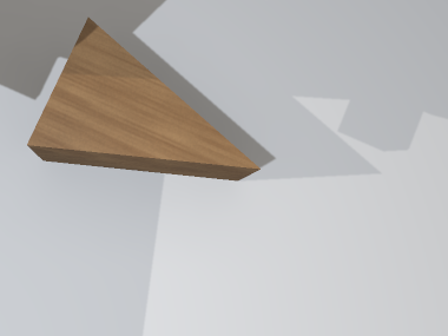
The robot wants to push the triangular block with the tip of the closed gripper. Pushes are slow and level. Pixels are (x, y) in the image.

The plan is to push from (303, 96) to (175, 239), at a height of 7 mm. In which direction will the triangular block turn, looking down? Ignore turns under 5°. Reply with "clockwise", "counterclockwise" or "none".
clockwise
